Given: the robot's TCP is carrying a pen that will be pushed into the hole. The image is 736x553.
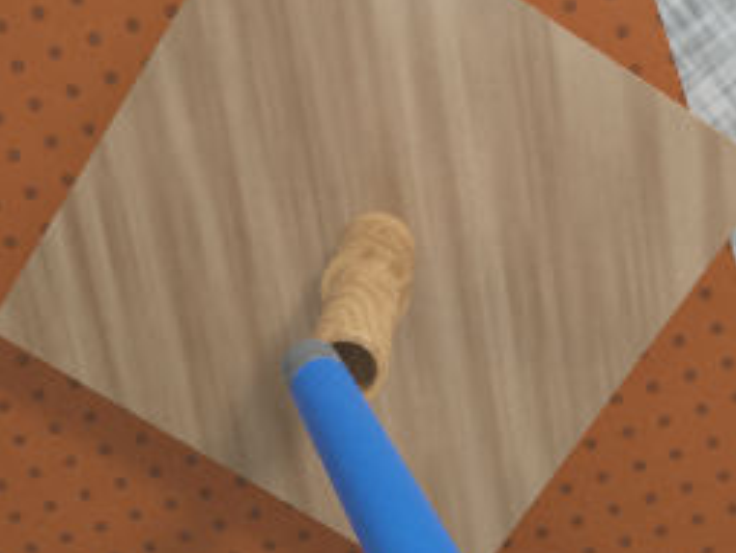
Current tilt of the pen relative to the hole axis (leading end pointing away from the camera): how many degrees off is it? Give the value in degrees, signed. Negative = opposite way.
+7
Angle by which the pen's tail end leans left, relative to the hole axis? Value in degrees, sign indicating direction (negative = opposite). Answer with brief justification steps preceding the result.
Leading end at (309, 364)
50 mm back along its center line: (391, 517)
If it were straight, that would be at (250, 533)
The difference has a component of 130.5 px right
At about 8.04 px/mm, that's 130.5 / 8.04 = 16.2 mm
Its tail end leans asin(16.2 / 50) = 19° that way, so its leading end points left
So: -19
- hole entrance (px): (345, 370)
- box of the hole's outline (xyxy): [315, 342, 375, 398]
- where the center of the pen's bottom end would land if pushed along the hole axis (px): (310, 360)
